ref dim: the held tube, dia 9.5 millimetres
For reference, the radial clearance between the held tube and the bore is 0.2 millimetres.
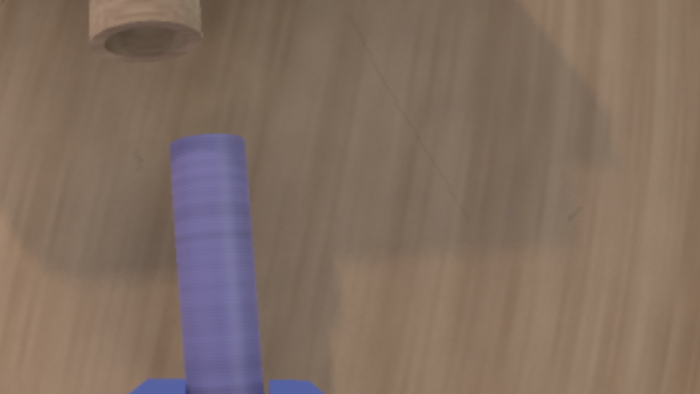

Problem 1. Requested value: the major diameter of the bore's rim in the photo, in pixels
83

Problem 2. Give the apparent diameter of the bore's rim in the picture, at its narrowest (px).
31

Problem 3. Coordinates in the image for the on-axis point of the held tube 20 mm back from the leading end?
(218, 303)

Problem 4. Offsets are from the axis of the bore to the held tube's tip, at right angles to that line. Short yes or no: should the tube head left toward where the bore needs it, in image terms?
Yes

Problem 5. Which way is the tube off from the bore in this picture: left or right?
right

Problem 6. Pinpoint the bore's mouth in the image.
(146, 43)

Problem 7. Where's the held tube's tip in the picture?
(207, 143)

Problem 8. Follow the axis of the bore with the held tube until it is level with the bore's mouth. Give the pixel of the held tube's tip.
(201, 63)

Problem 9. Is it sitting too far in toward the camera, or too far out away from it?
Too far out away from it

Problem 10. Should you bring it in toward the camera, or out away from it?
In toward the camera
